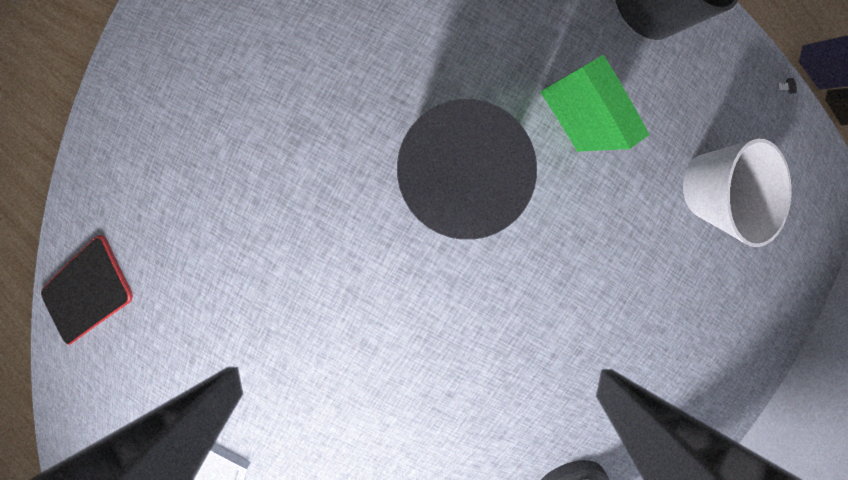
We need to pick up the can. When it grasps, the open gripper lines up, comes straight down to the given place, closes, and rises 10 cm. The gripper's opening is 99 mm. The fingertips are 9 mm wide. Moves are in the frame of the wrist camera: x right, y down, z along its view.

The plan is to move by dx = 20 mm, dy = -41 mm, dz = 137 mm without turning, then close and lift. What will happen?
It slips out as the fingers close.
